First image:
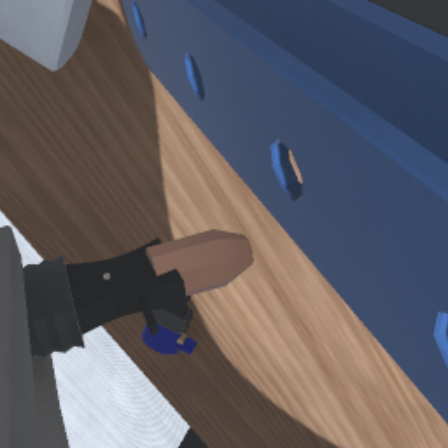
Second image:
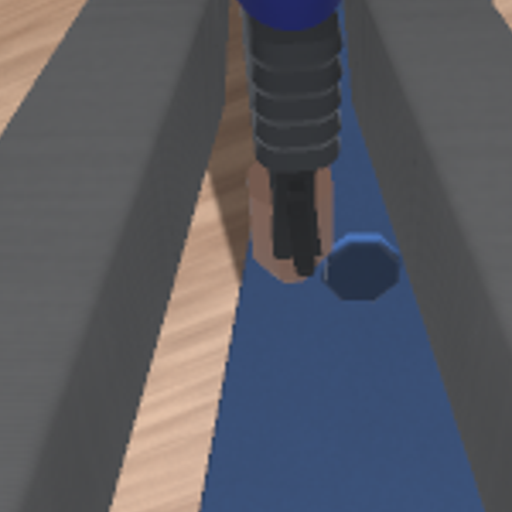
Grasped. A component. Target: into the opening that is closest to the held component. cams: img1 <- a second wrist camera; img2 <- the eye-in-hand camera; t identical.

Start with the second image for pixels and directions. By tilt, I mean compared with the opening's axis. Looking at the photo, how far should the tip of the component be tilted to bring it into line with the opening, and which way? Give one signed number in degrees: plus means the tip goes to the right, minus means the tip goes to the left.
8°

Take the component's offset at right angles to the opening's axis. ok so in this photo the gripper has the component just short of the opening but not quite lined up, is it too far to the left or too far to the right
too far to the left

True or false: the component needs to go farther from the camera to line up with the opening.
True

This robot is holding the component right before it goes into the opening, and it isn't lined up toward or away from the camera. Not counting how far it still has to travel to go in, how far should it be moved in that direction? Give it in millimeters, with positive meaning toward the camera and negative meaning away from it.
-4.3 mm
